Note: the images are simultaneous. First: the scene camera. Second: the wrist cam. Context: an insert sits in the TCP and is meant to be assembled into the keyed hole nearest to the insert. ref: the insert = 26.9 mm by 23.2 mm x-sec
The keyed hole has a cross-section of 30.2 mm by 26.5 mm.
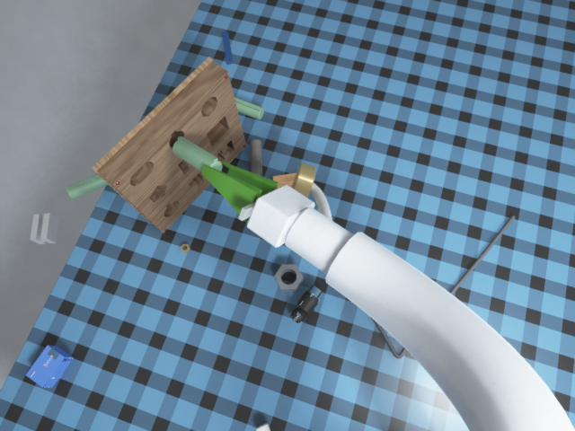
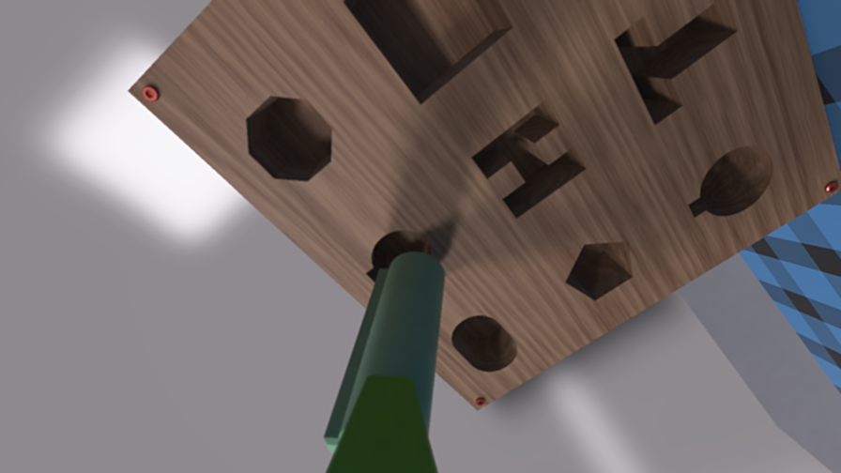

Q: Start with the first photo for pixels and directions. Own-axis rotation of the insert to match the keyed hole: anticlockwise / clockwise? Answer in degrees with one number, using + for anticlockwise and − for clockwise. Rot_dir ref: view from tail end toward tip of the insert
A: 32.5

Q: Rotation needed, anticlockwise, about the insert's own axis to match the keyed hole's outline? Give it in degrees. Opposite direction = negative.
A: 32.5

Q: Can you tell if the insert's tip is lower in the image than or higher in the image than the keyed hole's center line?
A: lower

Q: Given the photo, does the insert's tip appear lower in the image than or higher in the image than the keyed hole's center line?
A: lower

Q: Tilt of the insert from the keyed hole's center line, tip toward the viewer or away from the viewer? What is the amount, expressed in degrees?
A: away, 13.7°

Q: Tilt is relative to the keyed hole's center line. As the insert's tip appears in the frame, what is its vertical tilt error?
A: Tip tilted down

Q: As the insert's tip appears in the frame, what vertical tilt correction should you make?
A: Tip tilted up

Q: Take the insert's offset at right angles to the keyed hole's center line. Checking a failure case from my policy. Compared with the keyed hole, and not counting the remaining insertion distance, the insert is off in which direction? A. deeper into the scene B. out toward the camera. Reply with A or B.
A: A

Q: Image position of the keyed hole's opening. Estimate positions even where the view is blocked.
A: [176, 139]

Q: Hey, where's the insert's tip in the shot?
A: [179, 146]

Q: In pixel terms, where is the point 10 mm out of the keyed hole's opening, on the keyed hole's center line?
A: [182, 143]

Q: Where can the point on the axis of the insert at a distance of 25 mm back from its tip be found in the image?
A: [191, 154]

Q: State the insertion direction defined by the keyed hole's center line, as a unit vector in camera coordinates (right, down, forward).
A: [-0.77, -0.59, 0.24]

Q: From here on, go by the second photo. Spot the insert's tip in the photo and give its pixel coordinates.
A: [417, 272]

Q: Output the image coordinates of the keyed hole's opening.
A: [402, 258]

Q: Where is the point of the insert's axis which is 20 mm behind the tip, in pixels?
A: [410, 306]

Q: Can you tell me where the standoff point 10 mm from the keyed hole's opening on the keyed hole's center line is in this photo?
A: [403, 270]

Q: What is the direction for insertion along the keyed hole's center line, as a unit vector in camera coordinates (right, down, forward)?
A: [-0.08, -0.43, 0.90]

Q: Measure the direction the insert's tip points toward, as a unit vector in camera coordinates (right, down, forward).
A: [0.12, -0.55, 0.83]

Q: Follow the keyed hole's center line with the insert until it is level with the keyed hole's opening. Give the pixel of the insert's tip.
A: [415, 262]

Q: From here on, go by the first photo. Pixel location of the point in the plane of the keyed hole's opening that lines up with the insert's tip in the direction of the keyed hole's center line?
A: [174, 143]

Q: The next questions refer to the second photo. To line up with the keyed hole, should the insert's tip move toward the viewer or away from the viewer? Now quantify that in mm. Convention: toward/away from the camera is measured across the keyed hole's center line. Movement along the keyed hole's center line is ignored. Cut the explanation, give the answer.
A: toward, 2.9 mm
